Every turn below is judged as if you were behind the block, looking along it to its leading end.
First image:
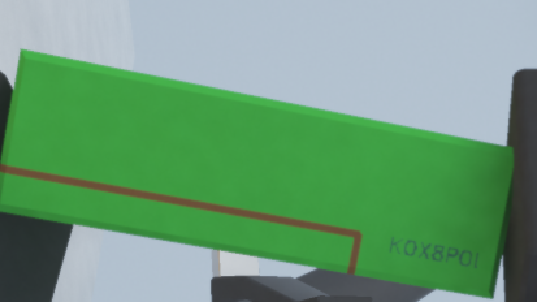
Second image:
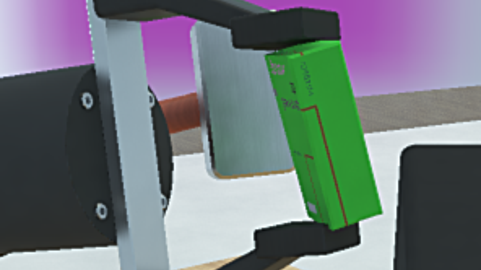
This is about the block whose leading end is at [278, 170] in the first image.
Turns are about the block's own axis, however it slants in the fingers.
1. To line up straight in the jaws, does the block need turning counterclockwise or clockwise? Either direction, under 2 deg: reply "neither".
Counterclockwise
